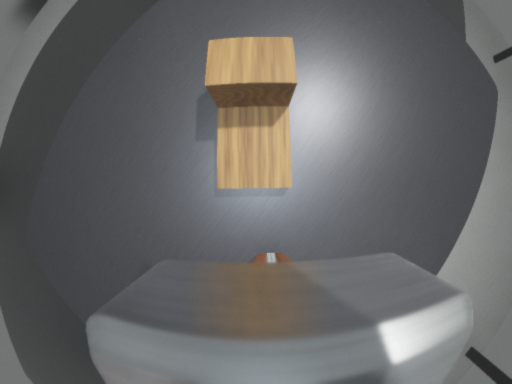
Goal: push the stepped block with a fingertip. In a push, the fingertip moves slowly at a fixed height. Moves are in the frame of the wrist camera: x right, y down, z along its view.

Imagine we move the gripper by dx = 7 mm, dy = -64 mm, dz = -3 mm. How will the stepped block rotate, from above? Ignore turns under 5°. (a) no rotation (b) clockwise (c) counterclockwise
c
